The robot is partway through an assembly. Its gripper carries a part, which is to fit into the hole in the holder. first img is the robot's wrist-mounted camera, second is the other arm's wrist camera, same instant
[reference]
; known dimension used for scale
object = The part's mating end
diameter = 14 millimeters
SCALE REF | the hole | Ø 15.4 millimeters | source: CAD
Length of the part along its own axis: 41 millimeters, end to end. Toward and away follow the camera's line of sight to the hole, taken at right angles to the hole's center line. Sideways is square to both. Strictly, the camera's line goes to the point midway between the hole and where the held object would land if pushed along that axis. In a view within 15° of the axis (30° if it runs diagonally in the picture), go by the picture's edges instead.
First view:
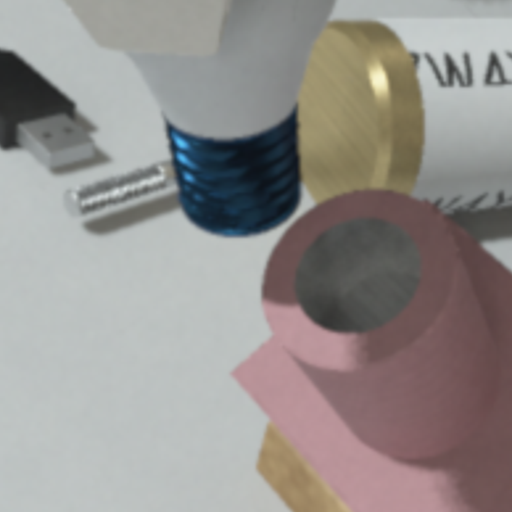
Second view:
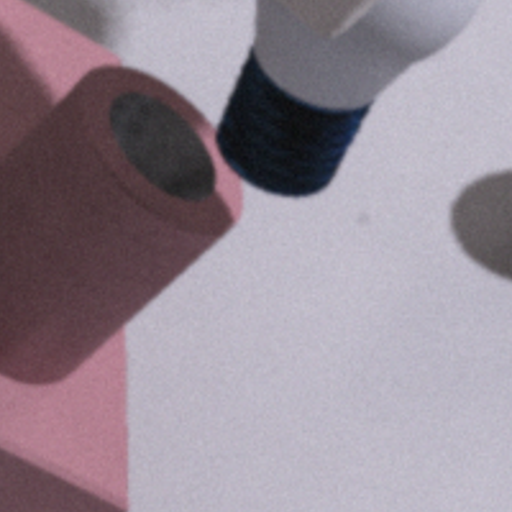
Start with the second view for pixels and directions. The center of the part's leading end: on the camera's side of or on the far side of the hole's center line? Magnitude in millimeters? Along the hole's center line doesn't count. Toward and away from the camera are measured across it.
5.6 mm to the camera's side

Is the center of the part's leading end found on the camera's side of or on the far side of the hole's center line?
camera's side

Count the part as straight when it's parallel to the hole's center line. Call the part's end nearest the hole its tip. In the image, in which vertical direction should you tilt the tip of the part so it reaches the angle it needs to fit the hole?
Up

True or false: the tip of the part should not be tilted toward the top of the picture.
False

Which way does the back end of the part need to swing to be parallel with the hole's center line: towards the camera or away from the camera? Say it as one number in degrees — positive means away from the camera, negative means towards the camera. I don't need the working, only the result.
13

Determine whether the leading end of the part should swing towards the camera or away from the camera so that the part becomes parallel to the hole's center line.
towards
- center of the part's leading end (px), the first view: [241, 198]
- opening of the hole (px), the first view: [357, 274]
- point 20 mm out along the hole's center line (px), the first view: [303, 182]
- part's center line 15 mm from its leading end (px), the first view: [228, 86]
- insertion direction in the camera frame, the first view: [0.25, 0.44, 0.86]
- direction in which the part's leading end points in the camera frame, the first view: [0.00, 0.67, 0.74]
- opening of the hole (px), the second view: [163, 145]
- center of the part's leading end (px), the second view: [274, 153]
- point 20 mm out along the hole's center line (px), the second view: [276, 36]
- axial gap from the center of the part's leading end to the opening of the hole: 12.9 mm
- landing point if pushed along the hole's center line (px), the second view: [199, 222]
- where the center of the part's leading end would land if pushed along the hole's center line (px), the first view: [279, 254]

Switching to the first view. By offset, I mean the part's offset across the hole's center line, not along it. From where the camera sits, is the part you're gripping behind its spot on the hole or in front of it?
Behind

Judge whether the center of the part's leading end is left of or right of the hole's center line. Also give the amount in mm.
6.4 mm left

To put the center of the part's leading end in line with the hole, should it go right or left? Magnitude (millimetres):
6.4 mm right
